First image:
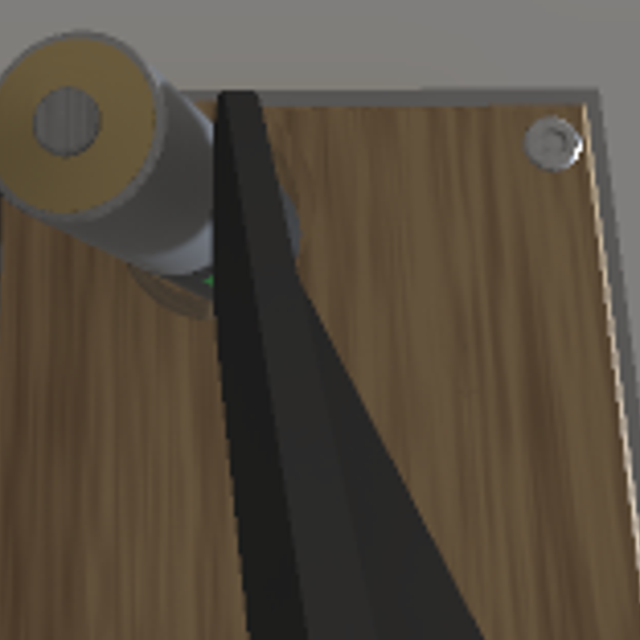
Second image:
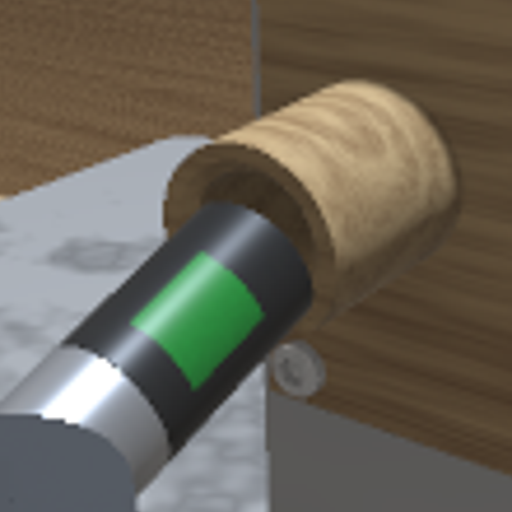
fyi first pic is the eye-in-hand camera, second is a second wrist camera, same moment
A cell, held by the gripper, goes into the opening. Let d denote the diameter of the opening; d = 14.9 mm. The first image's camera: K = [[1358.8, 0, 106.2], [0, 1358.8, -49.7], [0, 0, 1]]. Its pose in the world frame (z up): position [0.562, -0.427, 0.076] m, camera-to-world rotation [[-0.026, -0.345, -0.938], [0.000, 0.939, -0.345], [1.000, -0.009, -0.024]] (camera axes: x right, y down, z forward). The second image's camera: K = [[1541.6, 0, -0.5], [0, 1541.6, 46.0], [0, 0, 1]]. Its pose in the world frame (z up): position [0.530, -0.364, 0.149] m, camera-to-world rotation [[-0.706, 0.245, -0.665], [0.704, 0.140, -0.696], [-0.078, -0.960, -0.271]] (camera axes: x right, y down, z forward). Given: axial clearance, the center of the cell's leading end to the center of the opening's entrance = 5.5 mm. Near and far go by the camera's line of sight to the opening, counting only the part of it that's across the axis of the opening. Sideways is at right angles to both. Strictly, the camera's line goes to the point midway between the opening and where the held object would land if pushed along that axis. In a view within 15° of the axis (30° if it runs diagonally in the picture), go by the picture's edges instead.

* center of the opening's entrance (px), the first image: (215, 197)
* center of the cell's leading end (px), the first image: (233, 235)
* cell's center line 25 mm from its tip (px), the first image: (166, 190)
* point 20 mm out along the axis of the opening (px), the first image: (225, 160)
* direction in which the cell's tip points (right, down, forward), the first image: [0.32, 0.35, 0.88]
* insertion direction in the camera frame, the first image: [0.03, 0.35, 0.94]
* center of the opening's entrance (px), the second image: (245, 243)
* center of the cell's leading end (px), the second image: (253, 259)
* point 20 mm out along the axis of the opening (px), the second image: (118, 313)
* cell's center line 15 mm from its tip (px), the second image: (159, 355)
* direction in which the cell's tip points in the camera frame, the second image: [0.67, -0.51, 0.54]
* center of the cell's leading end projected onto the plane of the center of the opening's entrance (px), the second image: (285, 241)
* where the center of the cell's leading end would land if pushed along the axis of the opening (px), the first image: (230, 243)
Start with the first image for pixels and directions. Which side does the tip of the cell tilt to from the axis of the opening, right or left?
right
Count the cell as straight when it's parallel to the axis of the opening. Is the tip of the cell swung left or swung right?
It's swung right.
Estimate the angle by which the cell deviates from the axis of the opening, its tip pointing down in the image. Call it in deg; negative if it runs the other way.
1
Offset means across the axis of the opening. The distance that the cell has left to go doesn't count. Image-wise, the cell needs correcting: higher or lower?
Higher
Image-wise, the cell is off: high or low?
Low
